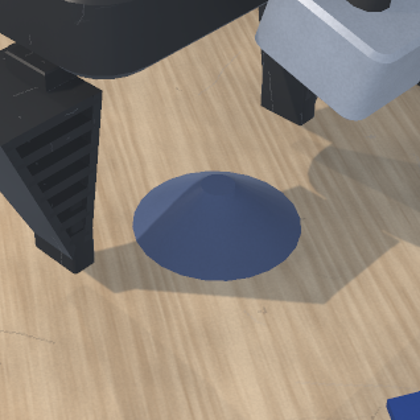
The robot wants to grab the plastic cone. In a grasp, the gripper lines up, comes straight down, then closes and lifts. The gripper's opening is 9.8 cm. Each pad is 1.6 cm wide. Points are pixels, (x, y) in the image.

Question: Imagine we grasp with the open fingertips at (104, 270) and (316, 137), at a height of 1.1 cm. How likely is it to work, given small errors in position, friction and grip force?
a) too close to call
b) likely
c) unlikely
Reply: c
